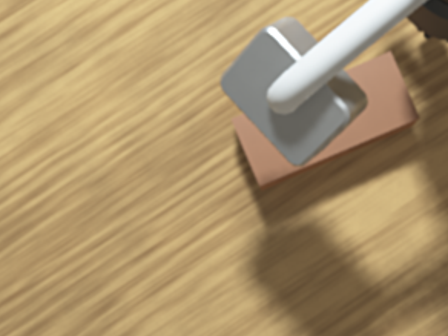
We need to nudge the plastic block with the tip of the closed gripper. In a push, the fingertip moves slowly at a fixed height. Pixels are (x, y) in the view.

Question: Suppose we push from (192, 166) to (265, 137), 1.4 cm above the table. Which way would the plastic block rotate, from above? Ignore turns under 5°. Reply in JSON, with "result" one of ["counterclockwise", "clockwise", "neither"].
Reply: {"result": "neither"}
